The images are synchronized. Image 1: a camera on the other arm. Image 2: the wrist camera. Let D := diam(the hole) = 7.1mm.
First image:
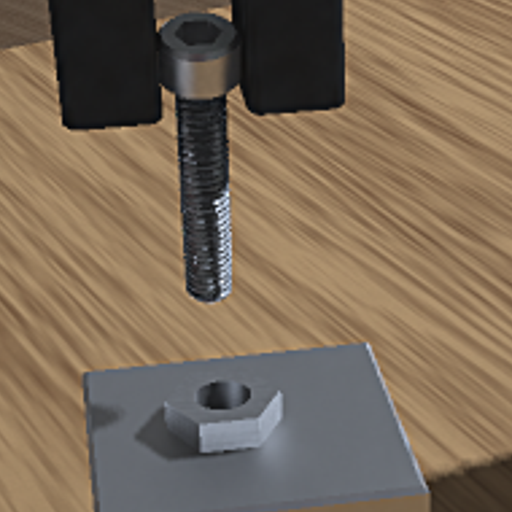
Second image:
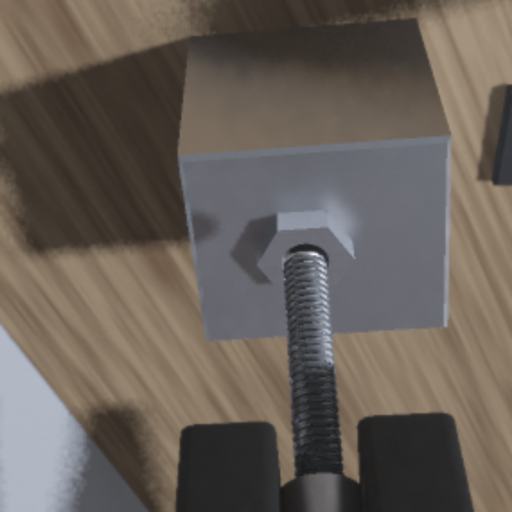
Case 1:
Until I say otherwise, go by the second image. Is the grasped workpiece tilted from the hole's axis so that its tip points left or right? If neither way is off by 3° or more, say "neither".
neither
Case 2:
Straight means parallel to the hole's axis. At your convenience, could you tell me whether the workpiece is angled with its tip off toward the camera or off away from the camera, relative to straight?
Toward
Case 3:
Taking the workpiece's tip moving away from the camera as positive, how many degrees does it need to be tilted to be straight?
15°
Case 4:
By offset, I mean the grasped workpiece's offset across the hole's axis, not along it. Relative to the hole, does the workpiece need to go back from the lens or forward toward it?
Back from the lens, 8.8 mm.
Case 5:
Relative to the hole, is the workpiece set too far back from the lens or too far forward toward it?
Too far forward toward the lens, 8.8 mm.
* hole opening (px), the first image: [222, 395]
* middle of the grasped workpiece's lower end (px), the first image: [209, 288]
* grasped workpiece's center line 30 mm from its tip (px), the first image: [200, 88]
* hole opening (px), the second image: [305, 262]
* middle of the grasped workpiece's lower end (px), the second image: [304, 262]
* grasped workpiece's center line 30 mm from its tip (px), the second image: [319, 474]
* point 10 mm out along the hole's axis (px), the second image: [308, 308]
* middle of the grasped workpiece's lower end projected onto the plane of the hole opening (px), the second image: [301, 215]
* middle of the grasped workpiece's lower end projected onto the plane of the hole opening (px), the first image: [214, 361]
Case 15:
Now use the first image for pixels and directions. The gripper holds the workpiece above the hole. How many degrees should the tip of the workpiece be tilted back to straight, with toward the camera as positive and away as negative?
+15°
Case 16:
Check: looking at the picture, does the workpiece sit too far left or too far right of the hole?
Too far left
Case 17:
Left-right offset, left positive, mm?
0.8 mm
